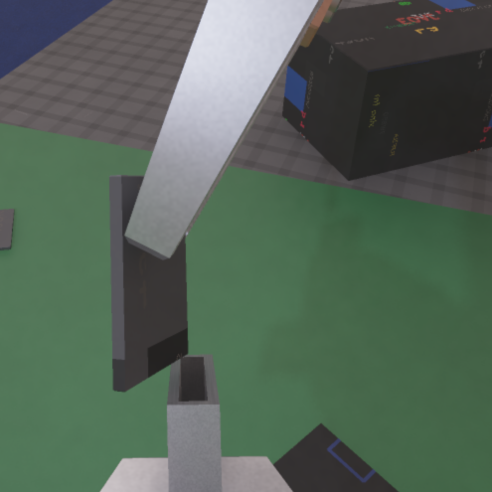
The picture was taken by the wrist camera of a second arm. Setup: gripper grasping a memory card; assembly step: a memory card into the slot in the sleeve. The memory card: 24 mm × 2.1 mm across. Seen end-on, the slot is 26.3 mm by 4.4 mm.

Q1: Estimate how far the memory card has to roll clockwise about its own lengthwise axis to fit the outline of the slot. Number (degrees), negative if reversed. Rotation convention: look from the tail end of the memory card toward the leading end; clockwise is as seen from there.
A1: -23

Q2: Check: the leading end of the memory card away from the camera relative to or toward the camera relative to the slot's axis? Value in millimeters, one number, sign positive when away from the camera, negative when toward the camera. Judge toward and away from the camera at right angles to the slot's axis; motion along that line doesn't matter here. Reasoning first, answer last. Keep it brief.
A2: Leading end at (154, 371), slot at (192, 376)
Gap along the axis ≈ 1.9 mm
Pushed straight in, it lands at (154, 382)
Its miss has a component of 5.3 px toward the camera
Scale that way ≈ 1.71 px/mm
Offset = 5.3 / 1.71 = 3.1 mm
Answer: -3.1

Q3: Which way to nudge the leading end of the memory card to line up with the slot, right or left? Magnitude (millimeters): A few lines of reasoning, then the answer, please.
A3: Leading end at (154, 371), slot at (192, 376)
Gap along the axis ≈ 1.9 mm
Pushed straight in, it lands at (154, 382)
Its miss has a component of 38.1 px left
Scale that way ≈ 6.02 px/mm
Offset = 38.1 / 6.02 = 6.3 mm
Answer: Right, 6.3 mm

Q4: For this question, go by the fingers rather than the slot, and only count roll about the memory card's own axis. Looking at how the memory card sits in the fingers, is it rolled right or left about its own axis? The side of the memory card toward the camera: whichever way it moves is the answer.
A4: Left

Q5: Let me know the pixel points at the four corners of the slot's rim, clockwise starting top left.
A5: (180, 357), (203, 356), (207, 401), (178, 401)

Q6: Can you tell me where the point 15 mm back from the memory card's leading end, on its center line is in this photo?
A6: (152, 278)

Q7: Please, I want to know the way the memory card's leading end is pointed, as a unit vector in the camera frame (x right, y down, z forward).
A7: [0.02, 1.00, -0.07]
